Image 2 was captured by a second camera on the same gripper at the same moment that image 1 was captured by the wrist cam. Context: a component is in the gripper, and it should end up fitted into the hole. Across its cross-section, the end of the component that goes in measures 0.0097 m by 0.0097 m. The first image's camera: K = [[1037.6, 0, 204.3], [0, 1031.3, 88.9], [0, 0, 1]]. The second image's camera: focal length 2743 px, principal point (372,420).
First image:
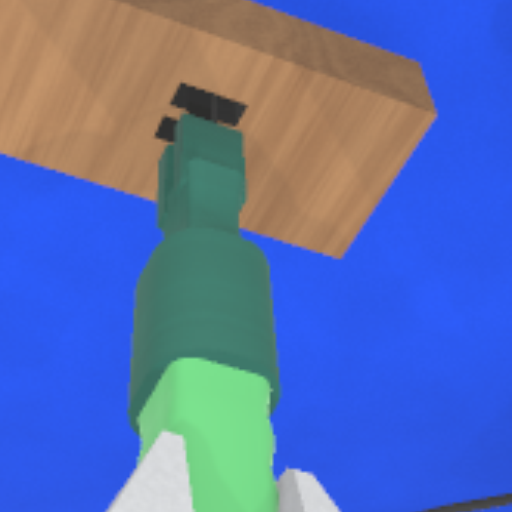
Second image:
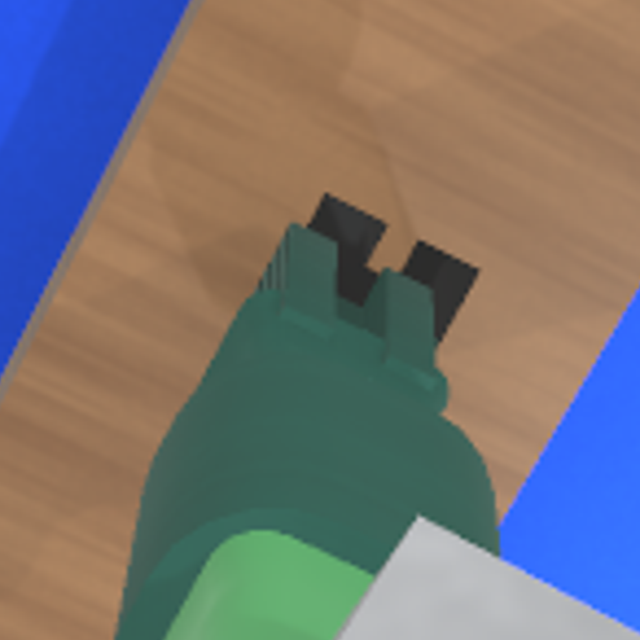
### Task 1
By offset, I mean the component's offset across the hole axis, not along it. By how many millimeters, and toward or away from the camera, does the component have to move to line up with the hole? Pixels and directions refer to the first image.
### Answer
2.3 mm toward the camera.
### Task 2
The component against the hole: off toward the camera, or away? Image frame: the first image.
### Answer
away
